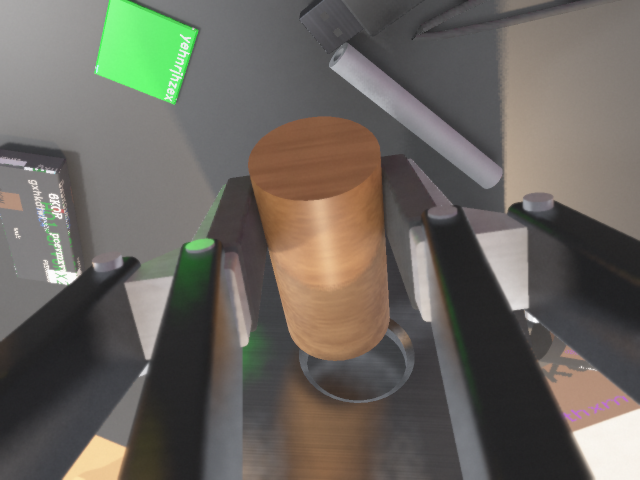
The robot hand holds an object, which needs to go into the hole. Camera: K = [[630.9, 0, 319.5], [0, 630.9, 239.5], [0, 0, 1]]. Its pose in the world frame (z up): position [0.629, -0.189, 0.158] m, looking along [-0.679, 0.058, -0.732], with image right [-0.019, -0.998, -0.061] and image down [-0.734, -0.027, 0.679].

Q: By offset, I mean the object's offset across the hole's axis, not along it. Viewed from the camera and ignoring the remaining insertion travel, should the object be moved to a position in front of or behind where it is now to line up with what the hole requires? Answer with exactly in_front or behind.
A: in_front
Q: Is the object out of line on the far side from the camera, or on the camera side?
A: On the far side from the camera, 3.1 mm.
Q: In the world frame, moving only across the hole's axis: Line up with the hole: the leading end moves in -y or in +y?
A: -y
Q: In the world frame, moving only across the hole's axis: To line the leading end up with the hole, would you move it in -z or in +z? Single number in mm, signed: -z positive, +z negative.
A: -3.0
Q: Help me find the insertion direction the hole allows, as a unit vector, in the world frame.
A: [-1.00, 0.00, 0.00]
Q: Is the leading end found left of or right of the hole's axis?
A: left
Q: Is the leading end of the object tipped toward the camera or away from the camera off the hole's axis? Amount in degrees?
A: away, 3°
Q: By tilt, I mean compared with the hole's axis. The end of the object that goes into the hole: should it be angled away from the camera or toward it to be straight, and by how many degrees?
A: Toward the camera, 3°
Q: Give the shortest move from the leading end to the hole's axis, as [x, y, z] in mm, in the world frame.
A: [0.0, -5.1, 3.0]
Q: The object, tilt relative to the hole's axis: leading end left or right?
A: right
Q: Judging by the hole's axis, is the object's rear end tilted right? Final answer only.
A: no
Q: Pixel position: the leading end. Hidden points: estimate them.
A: (338, 317)
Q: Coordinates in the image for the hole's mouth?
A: (356, 352)
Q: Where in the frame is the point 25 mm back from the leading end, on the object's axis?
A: (328, 253)
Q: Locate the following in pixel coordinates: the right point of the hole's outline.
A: (407, 354)
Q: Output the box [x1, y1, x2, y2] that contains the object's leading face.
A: [288, 278, 389, 360]
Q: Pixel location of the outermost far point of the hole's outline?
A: (356, 314)
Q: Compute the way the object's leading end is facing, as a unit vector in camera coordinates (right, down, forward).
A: [0.11, 0.69, 0.71]
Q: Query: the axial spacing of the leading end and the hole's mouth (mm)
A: 11.2 mm
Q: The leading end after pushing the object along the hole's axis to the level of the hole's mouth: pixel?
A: (338, 343)
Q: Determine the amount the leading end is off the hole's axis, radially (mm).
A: 6.0 mm
